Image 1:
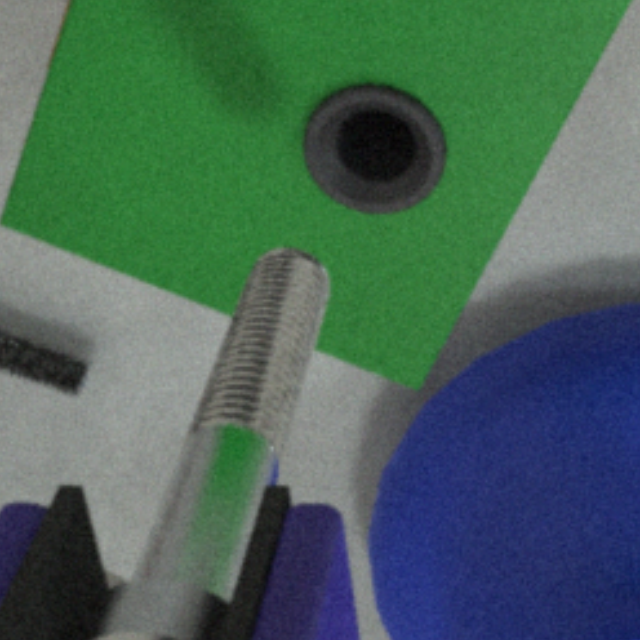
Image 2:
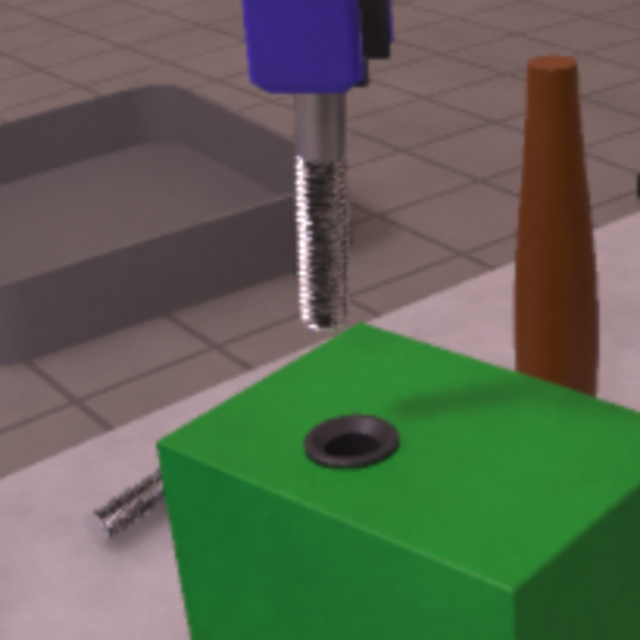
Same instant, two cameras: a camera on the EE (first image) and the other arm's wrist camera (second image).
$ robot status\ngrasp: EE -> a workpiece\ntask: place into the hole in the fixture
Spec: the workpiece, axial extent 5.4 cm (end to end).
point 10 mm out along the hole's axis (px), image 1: [359, 202]
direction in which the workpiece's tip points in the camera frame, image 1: [0.02, -0.41, 0.91]
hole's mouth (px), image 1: [373, 154]
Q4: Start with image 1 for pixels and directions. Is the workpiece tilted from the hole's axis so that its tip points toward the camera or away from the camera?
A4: away
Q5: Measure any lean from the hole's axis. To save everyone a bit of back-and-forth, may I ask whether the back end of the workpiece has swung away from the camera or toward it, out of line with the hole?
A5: Toward
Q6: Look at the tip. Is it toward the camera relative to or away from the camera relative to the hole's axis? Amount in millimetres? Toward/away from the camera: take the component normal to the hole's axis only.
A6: away, 6 mm
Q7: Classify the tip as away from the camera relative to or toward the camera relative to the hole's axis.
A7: away
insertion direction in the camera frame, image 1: [0.06, -0.48, 0.88]
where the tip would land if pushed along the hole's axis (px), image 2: [334, 416]
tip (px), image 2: [325, 319]
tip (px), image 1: [290, 281]
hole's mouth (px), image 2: [350, 437]
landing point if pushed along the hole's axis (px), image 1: [322, 189]
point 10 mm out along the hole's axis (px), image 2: [345, 382]
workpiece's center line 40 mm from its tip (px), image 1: [196, 566]
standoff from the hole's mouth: 18 mm
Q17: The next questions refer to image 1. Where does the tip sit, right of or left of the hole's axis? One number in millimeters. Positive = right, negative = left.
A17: -4
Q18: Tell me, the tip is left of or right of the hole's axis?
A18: left
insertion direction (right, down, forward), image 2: [0.04, 0.84, 0.54]
